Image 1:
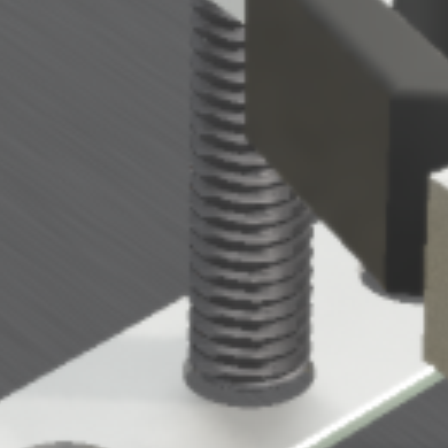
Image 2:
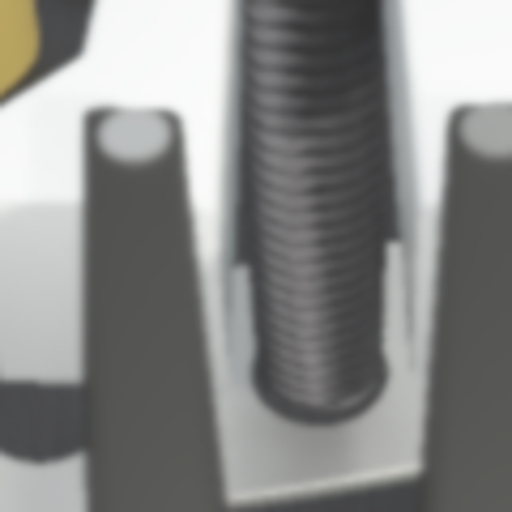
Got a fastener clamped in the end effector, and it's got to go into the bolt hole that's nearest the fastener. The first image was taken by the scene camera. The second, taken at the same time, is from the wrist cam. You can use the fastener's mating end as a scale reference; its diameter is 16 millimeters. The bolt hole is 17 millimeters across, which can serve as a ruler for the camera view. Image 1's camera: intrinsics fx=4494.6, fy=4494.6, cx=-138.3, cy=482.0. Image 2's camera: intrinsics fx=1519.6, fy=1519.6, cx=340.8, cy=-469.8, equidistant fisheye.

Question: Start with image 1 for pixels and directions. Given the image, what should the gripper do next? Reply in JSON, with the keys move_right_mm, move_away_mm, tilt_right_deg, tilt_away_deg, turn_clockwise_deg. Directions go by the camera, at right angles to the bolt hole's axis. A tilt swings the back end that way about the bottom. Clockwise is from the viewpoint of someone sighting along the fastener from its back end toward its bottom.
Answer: {"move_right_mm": 0.0, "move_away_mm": 0.1, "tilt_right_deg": 0, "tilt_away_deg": 0, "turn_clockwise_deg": 0}
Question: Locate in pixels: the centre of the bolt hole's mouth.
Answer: (248, 371)
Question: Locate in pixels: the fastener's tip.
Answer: (249, 360)
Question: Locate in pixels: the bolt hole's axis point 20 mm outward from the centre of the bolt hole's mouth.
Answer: (250, 237)
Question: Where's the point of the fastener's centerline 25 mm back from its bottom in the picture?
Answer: (251, 190)
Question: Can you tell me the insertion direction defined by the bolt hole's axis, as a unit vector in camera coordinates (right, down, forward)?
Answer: [0.04, 0.83, 0.56]
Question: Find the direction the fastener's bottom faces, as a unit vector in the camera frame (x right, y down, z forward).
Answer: [0.04, 0.83, 0.56]
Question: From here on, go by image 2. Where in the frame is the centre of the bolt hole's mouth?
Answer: (319, 370)
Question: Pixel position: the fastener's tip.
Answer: (319, 363)
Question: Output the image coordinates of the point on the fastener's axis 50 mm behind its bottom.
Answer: (314, 81)
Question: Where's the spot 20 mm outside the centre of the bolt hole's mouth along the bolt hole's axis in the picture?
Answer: (317, 274)
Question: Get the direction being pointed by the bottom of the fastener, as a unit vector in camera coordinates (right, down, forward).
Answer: [0.00, 0.91, 0.41]
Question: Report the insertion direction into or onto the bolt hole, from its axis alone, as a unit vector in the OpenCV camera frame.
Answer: [0.00, 0.91, 0.41]
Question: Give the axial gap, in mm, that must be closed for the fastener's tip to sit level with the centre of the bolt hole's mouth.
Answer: 1.7 mm
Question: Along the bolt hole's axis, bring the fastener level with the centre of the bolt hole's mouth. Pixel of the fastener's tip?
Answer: (319, 371)
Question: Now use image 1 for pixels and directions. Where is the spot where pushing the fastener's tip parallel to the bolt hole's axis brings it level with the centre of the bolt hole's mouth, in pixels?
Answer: (249, 372)
